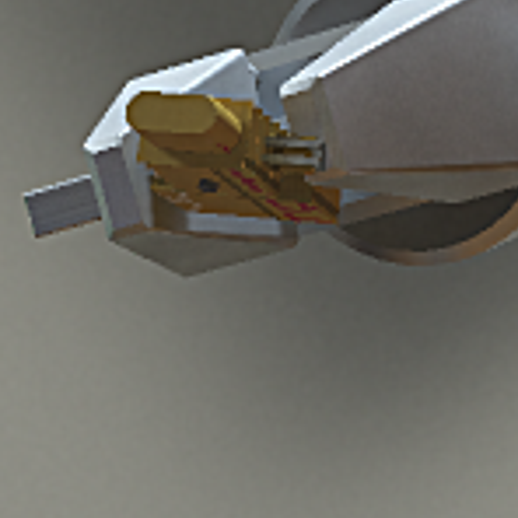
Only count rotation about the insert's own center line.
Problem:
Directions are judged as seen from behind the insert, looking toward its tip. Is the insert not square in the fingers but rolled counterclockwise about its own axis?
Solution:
Yes
